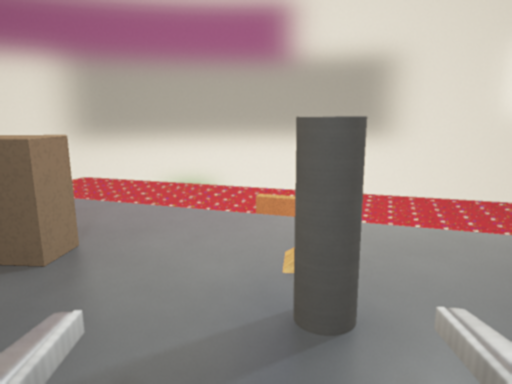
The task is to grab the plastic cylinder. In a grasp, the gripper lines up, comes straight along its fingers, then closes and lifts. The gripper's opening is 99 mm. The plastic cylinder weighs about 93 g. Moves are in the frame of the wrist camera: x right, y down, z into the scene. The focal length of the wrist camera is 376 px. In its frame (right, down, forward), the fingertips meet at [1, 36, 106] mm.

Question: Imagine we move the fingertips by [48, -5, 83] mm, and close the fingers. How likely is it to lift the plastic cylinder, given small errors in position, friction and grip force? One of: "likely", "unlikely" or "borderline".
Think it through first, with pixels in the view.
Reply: Open fingertips: [254, 254] and [450, 252]
Their height above the table: 43 mm
Way in: clear.
The fingers overlap it by 5 mm from their tips.
They meet a corner or a slope.
That's too steep for friction to hold.
Answer: unlikely
